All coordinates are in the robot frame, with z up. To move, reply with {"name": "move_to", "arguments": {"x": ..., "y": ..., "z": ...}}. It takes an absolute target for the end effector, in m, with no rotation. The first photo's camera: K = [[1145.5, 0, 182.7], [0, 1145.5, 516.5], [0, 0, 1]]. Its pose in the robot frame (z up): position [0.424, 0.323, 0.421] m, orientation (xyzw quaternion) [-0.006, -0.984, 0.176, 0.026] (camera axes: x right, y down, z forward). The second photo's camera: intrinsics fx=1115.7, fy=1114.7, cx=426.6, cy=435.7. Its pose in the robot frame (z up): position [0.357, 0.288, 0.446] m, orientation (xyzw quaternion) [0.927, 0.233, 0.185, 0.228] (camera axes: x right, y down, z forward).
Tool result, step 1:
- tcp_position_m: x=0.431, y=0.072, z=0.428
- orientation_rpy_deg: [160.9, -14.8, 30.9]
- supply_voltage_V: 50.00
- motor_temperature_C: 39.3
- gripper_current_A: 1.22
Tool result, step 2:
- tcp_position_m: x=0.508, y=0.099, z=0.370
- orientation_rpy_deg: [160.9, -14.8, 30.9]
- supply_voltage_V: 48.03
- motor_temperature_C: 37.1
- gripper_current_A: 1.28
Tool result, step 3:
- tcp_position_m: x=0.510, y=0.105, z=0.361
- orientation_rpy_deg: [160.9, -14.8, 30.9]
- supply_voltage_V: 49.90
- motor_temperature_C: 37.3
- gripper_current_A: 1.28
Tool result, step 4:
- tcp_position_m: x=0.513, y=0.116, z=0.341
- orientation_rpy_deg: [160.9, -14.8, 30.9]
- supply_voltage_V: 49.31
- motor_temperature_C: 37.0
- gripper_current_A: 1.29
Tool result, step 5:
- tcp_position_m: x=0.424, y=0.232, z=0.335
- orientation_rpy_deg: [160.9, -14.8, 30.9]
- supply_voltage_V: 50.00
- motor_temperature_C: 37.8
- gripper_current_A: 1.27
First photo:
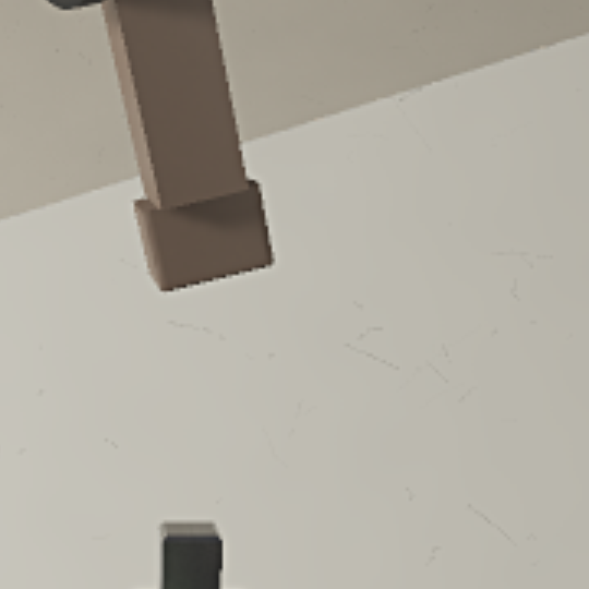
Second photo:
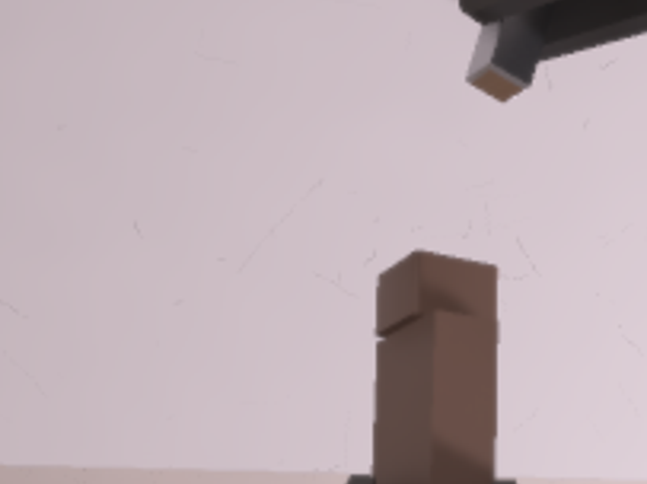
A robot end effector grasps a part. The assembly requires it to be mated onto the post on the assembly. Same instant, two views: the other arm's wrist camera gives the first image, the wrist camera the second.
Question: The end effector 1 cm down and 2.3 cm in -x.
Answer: {"name": "move_to", "arguments": {"x": 0.401, "y": 0.232, "z": 0.325}}
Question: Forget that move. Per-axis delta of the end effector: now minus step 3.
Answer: x=-0.086, y=0.127, z=-0.026
